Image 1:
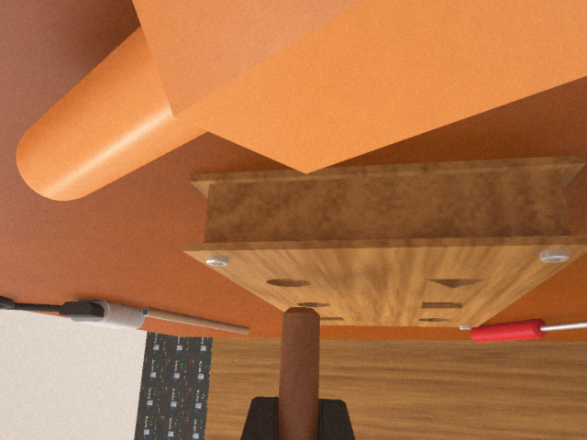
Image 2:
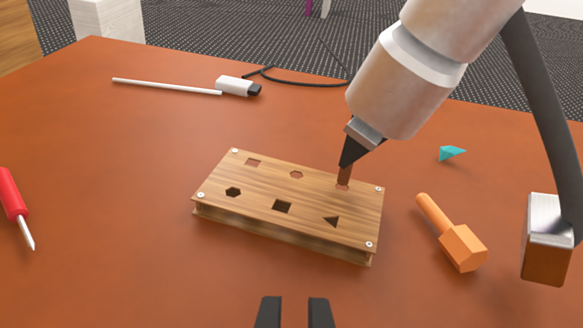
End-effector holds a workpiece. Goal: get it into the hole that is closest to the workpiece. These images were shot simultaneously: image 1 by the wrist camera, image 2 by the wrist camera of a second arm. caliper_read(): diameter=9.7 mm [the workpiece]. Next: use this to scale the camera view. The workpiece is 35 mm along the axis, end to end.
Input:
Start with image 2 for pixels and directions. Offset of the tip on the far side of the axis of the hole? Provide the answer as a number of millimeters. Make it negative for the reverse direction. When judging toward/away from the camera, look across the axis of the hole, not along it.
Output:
-3
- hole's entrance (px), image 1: (288, 282)
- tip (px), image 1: (301, 308)
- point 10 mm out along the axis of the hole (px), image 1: (287, 322)
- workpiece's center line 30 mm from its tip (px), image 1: (297, 436)
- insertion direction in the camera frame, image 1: [0.03, -0.95, 0.30]
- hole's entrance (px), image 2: (342, 187)
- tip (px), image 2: (342, 183)
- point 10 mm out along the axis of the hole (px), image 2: (344, 177)
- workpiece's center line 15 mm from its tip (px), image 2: (345, 168)
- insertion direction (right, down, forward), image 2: [-0.11, 0.80, 0.60]
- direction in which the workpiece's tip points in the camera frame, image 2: [-0.11, 0.80, 0.60]
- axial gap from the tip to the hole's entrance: 7 mm
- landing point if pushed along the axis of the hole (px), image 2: (340, 189)
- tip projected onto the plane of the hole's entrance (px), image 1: (301, 283)

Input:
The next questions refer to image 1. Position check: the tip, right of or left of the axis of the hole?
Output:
right

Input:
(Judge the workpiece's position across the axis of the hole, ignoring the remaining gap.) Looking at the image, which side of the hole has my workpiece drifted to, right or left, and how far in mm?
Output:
Right, 3 mm
